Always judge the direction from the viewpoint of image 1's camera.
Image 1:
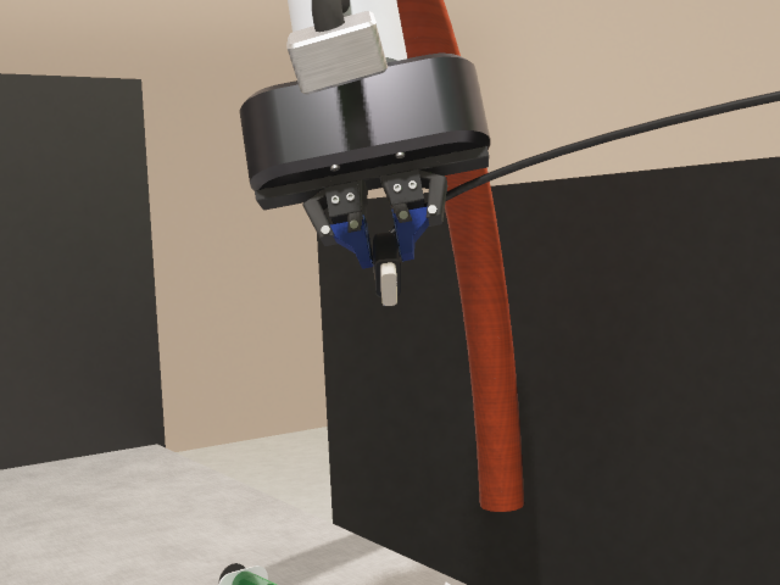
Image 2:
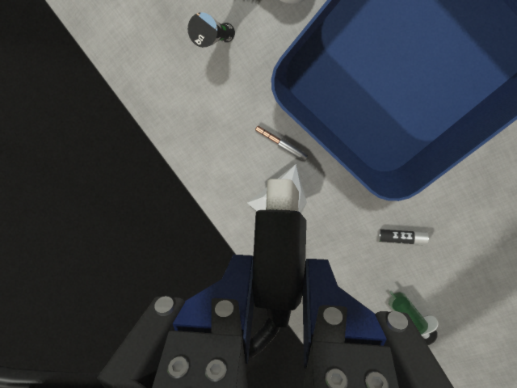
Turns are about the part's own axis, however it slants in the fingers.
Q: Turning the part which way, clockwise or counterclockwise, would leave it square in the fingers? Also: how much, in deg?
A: counterclockwise, 9°
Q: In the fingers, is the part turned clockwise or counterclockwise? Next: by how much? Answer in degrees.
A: clockwise, 9°
